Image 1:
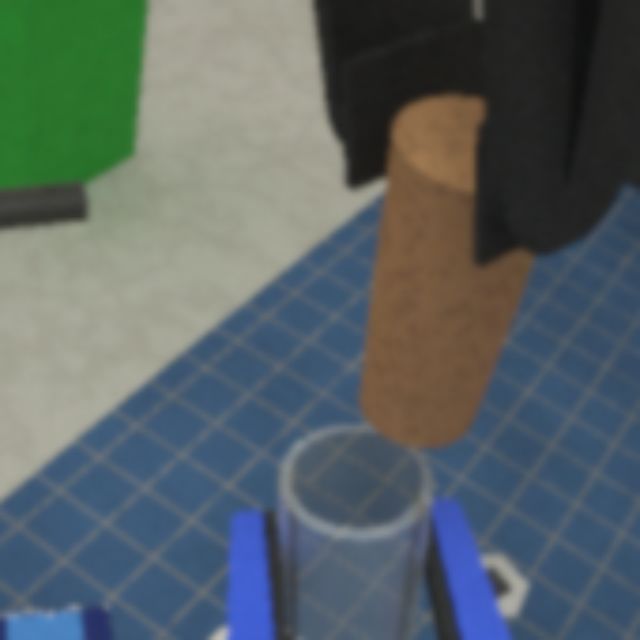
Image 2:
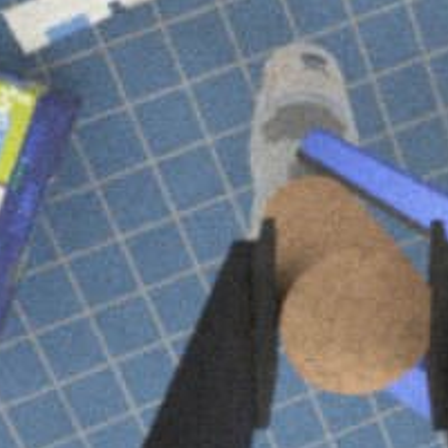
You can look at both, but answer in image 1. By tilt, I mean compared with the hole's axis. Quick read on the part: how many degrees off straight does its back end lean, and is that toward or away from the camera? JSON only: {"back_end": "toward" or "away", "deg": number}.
{"back_end": "toward", "deg": 4}

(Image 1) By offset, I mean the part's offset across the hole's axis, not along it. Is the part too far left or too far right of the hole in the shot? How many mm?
Right, 7.3 mm

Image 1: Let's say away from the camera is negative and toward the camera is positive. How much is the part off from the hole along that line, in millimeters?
-6.1 mm

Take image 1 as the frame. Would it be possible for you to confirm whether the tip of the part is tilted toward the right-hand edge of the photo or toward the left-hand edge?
It is tilted toward the left-hand edge.

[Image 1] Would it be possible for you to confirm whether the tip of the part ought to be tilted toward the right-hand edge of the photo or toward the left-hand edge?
It ought to be tilted toward the right-hand edge.

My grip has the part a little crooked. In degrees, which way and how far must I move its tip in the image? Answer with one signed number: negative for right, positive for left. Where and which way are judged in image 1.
-6°
